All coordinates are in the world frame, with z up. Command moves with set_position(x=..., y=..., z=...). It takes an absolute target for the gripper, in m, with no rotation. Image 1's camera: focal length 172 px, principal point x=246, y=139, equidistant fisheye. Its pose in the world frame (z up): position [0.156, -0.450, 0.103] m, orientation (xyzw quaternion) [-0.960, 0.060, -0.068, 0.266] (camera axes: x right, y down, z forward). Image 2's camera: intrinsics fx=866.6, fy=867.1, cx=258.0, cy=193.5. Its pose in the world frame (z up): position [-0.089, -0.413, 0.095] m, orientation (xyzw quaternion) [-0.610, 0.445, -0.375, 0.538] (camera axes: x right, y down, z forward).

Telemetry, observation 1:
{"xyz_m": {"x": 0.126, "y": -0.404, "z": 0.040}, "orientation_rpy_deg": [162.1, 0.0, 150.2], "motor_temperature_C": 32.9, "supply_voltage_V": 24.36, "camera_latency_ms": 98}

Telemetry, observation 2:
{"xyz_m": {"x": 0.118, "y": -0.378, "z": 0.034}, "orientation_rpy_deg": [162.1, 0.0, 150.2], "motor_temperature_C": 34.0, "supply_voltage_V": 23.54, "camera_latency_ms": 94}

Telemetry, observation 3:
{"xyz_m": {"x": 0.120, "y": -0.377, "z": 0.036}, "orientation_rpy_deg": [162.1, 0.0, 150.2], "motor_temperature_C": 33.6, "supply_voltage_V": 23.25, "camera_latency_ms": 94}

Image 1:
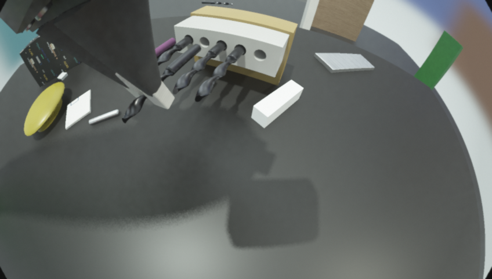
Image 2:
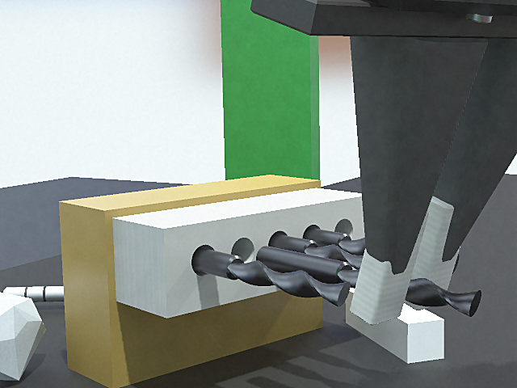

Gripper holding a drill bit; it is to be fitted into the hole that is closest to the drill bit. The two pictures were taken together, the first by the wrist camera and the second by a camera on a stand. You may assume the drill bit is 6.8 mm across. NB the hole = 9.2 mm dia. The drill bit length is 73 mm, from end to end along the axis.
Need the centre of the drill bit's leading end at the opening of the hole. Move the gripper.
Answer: set_position(x=0.125, y=-0.369, z=0.036)
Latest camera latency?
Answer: 94 ms
